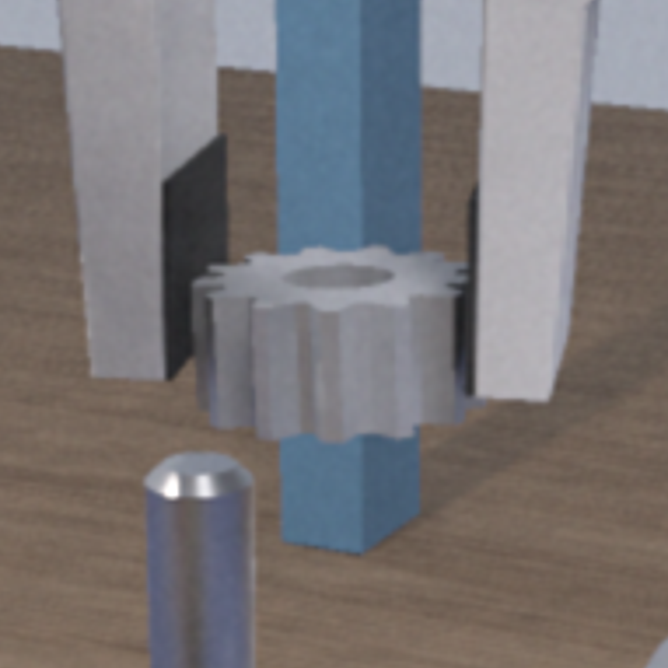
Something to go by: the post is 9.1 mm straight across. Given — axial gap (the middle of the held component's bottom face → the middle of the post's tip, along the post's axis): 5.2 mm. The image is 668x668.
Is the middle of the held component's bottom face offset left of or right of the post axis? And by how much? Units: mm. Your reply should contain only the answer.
12 mm right
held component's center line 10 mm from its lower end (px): (338, 288)

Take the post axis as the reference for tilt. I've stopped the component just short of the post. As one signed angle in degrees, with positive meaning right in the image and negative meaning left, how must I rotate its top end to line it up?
2°
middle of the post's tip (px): (198, 463)
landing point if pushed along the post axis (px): (343, 459)
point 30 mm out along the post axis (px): (191, 114)
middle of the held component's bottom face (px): (342, 402)
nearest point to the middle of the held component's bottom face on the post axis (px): (197, 405)
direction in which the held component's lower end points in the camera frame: [0.00, 0.96, 0.28]

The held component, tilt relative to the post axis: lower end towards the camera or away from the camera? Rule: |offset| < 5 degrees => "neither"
neither
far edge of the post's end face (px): (199, 452)
